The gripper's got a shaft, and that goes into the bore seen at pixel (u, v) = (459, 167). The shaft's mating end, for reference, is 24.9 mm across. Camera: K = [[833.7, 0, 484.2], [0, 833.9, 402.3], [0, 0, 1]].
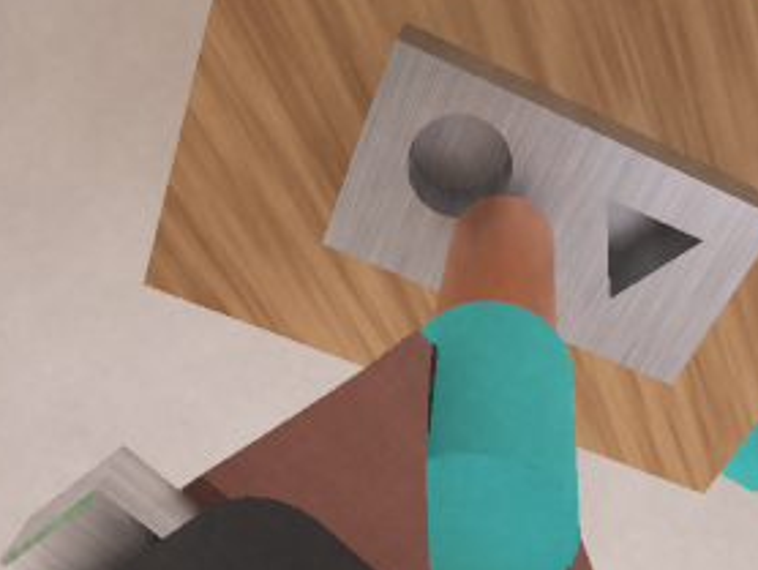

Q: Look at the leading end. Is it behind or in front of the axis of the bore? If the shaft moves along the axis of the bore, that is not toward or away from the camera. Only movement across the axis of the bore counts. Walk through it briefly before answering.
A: Leading end at (502, 245), bore at (459, 167)
Gap along the axis ≈ 12.3 mm
Pushed straight in, it lands at (501, 226)
Its miss has a component of 57.6 px away from the viewer
Scale that way ≈ 3.95 px/mm
Offset = 57.6 / 3.95 = 14.6 mm
=> Behind
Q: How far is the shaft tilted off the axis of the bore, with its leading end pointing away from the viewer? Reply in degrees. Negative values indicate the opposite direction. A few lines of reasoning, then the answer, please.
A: Leading end at (502, 245)
50 mm back along its center line: (491, 353)
If it were straight, that would be at (506, 346)
The difference has a component of 8.3 px away from the viewer
At about 4.63 px/mm, that's 8.3 / 4.63 = 1.8 mm
Its tail end leans asin(1.8 / 50) = 2° that way, so its leading end points toward the viewer
=> -2
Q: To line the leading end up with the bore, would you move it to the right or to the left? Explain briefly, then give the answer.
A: Leading end at (502, 245), bore at (459, 167)
Gap along the axis ≈ 12.3 mm
Pushed straight in, it lands at (501, 226)
Its miss has a component of 43.4 px to the right
Scale that way ≈ 4.05 px/mm
Offset = 43.4 / 4.05 = 10.7 mm
=> Left
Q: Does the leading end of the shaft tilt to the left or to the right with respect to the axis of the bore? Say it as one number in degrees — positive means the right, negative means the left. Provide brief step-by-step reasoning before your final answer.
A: Leading end at (502, 245)
50 mm back along its center line: (491, 353)
If it were straight, that would be at (506, 346)
The difference has a component of 14.4 px to the left
At about 5.28 px/mm, that's 14.4 / 5.28 = 2.7 mm
Its tail end leans asin(2.7 / 50) = 3° that way, so its leading end points to the right
=> 3
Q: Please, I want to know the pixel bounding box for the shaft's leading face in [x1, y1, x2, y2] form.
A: [450, 195, 554, 291]
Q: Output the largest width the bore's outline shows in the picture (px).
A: 106 px
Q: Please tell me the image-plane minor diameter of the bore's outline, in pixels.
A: 104 px
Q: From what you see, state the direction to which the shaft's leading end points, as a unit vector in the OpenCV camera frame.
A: [0.06, -0.57, 0.82]
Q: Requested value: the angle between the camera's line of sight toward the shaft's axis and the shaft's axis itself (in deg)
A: 24 degrees
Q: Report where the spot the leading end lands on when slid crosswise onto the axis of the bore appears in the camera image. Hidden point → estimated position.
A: (458, 184)
